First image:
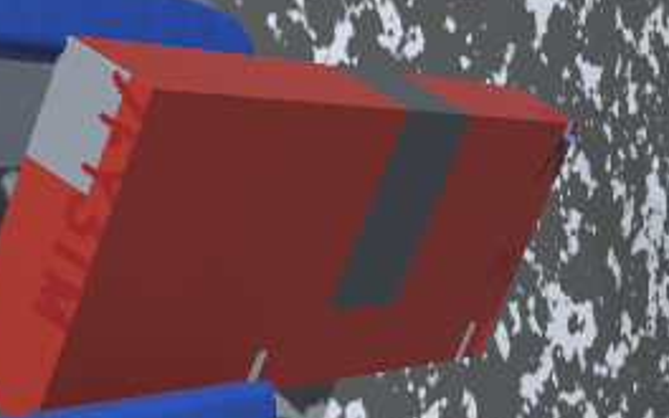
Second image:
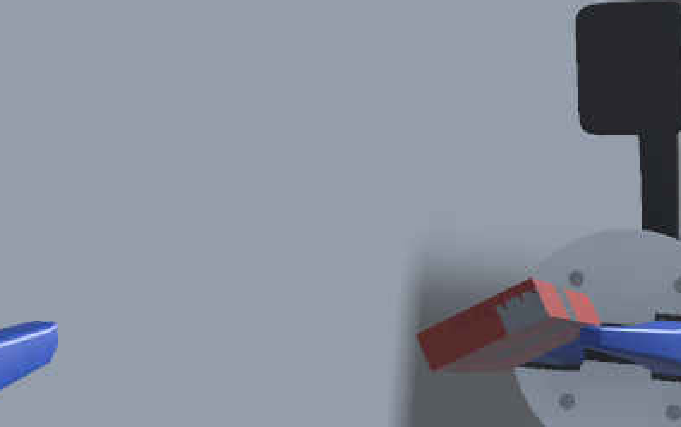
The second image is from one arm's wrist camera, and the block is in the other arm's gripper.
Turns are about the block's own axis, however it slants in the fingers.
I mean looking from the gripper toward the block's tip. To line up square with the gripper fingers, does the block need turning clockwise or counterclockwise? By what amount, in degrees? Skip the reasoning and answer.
counterclockwise, 29 deg
